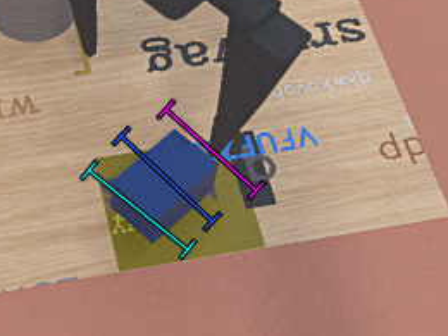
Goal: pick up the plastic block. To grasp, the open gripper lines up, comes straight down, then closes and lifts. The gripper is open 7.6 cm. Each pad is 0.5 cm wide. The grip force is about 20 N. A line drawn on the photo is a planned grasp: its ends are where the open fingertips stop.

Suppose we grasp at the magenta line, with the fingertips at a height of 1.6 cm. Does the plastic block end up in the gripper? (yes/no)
no
